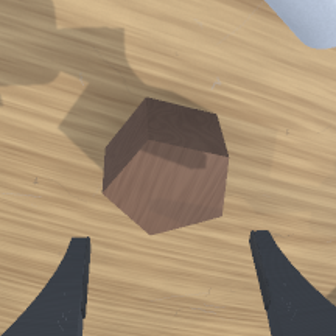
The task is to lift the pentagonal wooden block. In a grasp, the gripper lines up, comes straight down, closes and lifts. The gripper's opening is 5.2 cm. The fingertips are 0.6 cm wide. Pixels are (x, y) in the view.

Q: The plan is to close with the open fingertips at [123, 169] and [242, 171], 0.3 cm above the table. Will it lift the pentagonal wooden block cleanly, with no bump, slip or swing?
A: No
